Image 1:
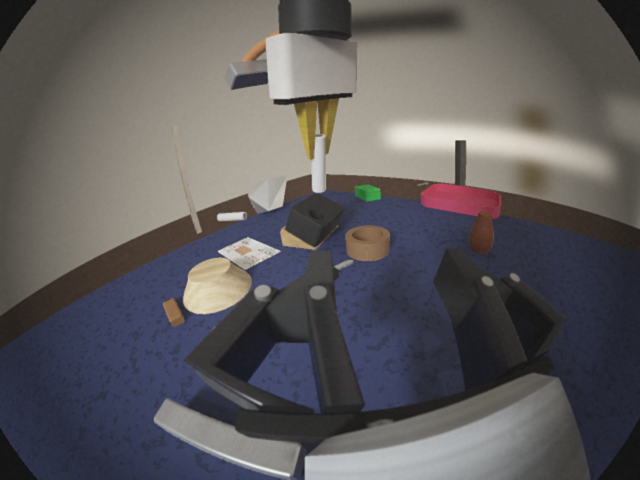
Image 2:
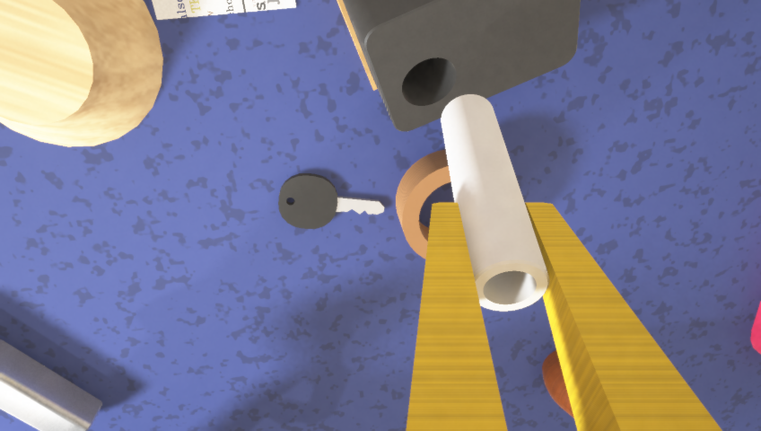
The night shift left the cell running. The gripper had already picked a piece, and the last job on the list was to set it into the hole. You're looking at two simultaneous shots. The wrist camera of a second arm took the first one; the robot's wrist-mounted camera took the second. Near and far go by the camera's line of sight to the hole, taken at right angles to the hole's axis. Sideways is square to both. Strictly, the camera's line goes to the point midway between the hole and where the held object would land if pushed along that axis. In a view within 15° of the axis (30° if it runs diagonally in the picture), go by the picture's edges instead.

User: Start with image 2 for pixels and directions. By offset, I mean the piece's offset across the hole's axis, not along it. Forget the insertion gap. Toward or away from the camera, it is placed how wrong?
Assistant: Too much toward the camera
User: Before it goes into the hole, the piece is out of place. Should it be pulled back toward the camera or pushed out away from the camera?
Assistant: Pushed out
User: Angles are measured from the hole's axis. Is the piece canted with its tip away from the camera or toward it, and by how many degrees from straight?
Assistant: Tip away from the camera, 17.6°
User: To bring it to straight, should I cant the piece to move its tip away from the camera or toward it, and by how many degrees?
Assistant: Tip toward the camera, 17.6°
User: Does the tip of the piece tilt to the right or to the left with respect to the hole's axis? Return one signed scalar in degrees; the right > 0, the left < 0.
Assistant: 8.8
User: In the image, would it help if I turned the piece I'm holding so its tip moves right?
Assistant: No
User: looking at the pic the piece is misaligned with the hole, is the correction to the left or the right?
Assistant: to the left
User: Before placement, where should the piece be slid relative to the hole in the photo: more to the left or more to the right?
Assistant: It should be slid more to the left.
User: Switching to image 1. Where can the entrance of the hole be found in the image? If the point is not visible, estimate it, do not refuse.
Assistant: (316, 214)
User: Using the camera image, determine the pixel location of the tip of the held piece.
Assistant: (319, 189)
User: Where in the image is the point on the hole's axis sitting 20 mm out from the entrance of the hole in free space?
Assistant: (321, 201)
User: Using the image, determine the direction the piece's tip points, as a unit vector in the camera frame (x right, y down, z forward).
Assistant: [0.02, 0.75, 0.66]
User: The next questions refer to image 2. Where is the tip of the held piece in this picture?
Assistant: (467, 118)
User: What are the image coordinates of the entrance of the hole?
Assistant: (429, 82)
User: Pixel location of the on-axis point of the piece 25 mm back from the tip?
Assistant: (479, 166)
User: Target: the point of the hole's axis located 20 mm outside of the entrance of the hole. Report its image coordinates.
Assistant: (449, 119)
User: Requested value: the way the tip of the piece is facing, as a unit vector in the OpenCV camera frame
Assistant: [0.00, -0.67, 0.74]
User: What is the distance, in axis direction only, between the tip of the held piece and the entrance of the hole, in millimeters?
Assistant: 30.9
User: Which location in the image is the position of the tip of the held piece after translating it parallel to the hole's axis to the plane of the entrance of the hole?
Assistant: (433, 59)
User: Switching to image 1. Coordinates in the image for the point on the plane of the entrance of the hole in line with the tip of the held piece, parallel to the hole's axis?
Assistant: (311, 210)
